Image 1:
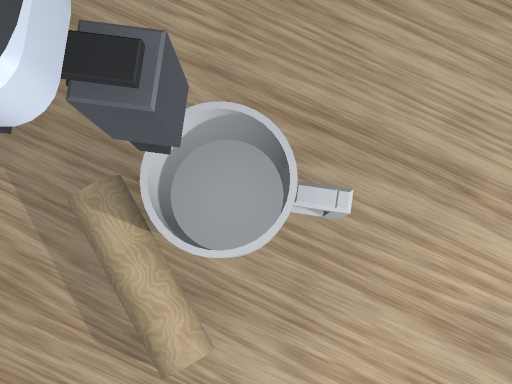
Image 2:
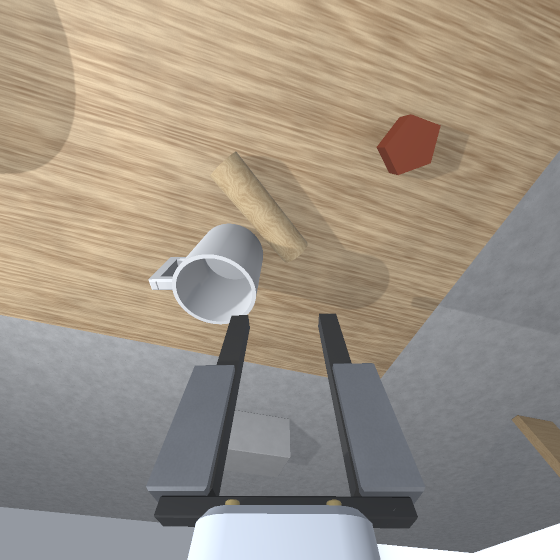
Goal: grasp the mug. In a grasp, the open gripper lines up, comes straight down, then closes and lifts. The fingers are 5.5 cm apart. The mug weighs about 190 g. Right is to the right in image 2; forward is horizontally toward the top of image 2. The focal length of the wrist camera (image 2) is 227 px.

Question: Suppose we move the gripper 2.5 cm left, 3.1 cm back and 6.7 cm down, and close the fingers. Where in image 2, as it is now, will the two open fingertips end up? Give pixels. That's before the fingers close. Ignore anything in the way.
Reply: (236, 302) and (285, 301)

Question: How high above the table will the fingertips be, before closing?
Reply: 4.0 cm

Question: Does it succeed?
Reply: No
